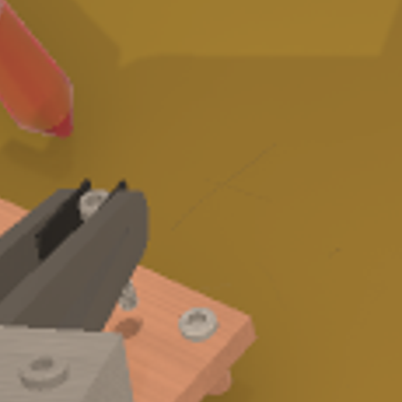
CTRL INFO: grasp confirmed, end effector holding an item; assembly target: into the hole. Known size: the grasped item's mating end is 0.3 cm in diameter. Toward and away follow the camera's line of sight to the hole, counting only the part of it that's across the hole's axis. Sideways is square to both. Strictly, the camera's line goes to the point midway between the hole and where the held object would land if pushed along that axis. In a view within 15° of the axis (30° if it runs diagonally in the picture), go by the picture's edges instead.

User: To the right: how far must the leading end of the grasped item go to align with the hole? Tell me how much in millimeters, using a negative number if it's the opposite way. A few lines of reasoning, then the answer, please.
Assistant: Leading end at (129,303), hole at (125,325)
Gap along the axis ≈ 4.8 mm
Pushed straight in, it lands at (137,326)
Its miss has a component of 10.4 px to the right
Scale that way ≈ 6.69 px/mm
Offset = 10.4 / 6.69 = 1.6 mm
=> -1.6
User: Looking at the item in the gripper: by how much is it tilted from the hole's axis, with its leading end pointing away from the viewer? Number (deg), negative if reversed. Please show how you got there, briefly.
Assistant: Leading end at (129,303)
20 mm back along its center line: (95,203)
If it were straight, that would be at (94,199)
The difference has a component of 4.9 px toward the viewer
At about 4.68 px/mm, that's 4.9 / 4.68 = 1.0 mm
Its top leans asin(1.0 / 20) = 3° that way, so its leading end points away from the viewer
=> 3
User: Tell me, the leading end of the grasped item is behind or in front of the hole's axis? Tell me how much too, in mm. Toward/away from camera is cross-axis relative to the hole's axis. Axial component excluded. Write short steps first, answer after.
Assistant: Leading end at (129,303), hole at (125,325)
Gap along the axis ≈ 4.8 mm
Pushed straight in, it lands at (137,326)
Its miss has a component of 4.2 px toward the viewer
Scale that way ≈ 4.79 px/mm
Offset = 4.2 / 4.79 = 0.9 mm
=> 0.9 mm in front
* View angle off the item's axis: 44°
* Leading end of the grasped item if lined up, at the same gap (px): (117,303)
